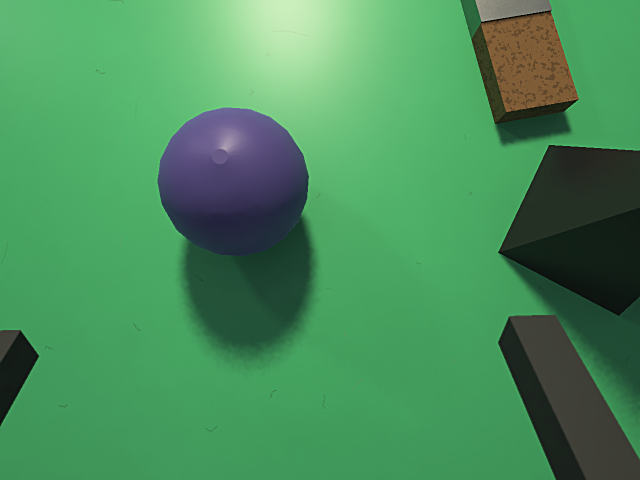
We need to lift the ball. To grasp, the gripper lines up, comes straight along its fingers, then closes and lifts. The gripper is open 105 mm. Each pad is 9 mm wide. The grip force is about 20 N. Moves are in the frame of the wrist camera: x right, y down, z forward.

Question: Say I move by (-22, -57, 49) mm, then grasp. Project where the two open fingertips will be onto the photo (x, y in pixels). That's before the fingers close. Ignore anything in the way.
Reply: (66, 136) and (377, 130)

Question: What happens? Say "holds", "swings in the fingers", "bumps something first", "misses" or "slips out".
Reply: slips out

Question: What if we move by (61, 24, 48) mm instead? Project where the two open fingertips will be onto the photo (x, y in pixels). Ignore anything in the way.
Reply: (311, 376) and (620, 366)

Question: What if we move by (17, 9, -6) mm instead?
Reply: (96, 391) and (595, 376)
